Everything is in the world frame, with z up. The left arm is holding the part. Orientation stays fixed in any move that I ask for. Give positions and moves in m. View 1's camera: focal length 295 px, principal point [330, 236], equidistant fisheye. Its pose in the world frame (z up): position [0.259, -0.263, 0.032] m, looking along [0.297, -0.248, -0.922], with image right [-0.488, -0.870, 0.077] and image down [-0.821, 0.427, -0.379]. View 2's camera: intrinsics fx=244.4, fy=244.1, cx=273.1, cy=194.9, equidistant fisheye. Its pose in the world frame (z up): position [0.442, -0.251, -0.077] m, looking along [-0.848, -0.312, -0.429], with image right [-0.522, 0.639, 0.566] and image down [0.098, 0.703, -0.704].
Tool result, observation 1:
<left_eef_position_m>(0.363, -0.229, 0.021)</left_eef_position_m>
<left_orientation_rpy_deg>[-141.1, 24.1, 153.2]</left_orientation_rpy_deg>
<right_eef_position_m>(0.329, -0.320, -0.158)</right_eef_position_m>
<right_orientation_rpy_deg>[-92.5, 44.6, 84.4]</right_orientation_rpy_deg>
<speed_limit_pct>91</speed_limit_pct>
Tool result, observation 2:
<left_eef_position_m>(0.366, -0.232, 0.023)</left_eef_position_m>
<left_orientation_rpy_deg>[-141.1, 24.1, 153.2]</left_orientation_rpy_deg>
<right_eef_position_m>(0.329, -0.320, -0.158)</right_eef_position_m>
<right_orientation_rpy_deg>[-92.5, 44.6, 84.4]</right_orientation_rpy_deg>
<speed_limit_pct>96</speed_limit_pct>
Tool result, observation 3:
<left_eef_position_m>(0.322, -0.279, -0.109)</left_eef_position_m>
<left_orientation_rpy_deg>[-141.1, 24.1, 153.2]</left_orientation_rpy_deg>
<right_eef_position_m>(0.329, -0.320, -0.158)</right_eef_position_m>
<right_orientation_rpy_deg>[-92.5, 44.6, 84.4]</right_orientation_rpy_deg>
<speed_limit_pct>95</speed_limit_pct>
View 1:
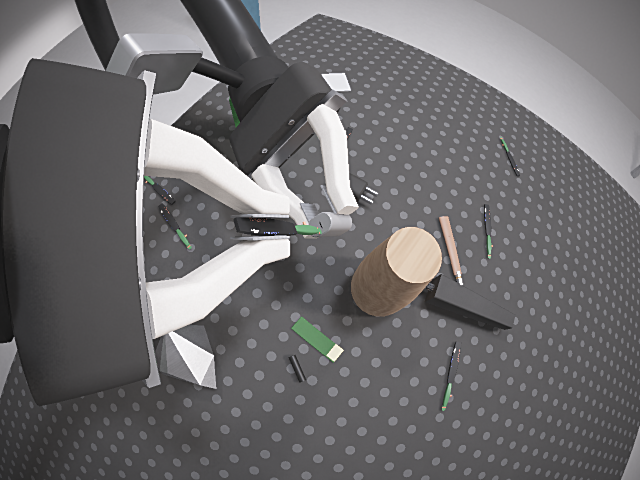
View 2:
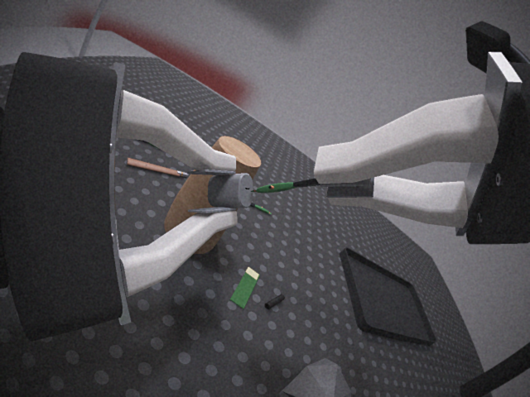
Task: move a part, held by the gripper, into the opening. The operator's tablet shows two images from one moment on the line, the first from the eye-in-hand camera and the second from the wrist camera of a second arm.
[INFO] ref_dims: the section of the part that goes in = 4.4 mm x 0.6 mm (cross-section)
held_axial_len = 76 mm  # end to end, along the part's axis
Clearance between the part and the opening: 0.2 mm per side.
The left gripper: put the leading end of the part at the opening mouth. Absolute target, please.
(0.325, -0.281, -0.108)
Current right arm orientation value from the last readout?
[-92.5, 44.6, 84.4]
